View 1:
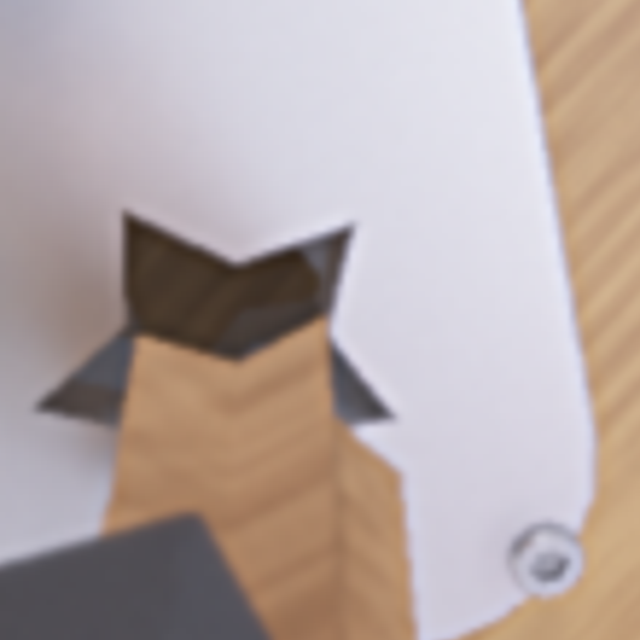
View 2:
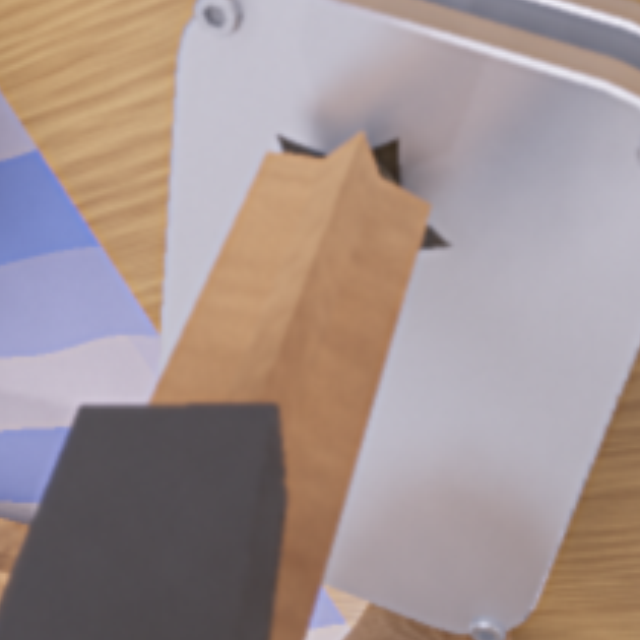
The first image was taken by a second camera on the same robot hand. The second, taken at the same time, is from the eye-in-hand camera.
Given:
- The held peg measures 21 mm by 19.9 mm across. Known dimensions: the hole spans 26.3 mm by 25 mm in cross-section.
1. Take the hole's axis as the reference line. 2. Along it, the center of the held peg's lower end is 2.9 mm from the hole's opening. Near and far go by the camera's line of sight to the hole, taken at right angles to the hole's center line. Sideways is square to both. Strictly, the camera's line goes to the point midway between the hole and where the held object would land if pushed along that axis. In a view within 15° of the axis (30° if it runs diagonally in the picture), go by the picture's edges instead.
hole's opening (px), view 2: (350,212)
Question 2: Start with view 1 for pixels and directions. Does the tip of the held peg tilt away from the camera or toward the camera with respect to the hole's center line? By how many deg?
5 deg away
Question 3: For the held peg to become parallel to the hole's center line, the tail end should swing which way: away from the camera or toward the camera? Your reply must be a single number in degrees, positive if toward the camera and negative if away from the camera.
-5
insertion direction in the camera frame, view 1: [-0.24, -0.38, 0.89]
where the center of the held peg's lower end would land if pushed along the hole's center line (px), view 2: (353,180)
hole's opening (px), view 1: (225,360)
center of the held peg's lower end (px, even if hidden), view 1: (249,438)
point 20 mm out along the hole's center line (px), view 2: (291,305)
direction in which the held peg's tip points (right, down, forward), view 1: [-0.11, -0.33, 0.94]
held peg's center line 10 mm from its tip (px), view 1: (245,500)
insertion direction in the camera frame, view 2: [0.31, -0.55, 0.77]
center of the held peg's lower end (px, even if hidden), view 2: (345,192)
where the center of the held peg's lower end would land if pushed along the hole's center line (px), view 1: (244,419)
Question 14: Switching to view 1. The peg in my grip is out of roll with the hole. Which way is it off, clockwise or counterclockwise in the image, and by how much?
Counterclockwise, by 12°.
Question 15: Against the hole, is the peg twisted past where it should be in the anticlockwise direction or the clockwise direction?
anticlockwise
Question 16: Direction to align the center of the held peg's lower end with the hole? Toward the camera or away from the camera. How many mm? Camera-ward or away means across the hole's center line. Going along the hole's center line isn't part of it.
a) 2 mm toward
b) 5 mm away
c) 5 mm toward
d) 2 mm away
c
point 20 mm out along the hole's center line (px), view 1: (259,498)
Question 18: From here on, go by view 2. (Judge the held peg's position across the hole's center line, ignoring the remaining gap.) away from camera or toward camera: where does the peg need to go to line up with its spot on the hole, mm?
away from camera, 5 mm
